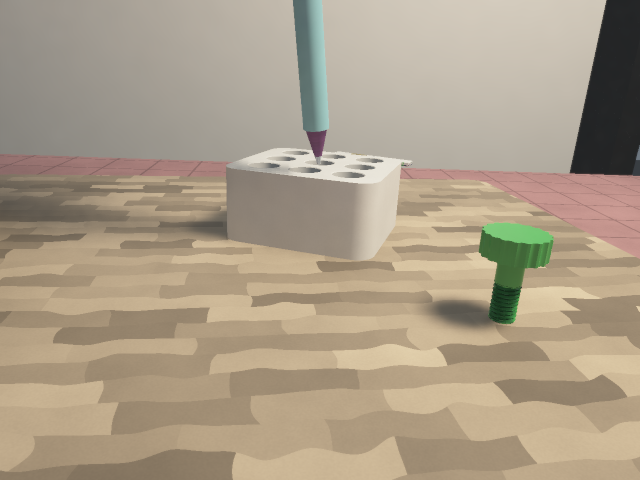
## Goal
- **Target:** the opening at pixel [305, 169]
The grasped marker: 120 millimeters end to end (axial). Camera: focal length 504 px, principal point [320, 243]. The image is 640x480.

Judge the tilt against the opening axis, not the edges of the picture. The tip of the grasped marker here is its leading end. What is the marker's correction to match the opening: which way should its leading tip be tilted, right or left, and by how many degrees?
Left, 6 degrees
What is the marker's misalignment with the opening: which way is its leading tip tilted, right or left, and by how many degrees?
Right, 6 degrees
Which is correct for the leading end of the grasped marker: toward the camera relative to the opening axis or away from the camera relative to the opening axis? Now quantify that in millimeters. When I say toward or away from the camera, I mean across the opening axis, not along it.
Hard to tell from this view: somewhere between 9.0 mm toward and 4.0 mm away. I'd look again from closer, or from another side.
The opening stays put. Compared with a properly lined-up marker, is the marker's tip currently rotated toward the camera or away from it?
The tip is rotated 8° away from the camera.
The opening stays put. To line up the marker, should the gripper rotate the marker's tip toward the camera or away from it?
Rotate the tip 8° toward the camera.
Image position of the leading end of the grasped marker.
[318, 164]
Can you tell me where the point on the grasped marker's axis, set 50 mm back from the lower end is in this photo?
[312, 74]
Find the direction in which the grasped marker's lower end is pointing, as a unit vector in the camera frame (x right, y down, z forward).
[0.06, 0.88, 0.46]
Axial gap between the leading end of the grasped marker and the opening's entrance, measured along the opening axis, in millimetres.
4.7 mm
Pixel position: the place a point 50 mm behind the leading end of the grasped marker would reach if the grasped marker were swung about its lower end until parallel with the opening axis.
[322, 73]
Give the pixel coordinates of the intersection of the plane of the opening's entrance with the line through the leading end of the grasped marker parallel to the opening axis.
[318, 172]
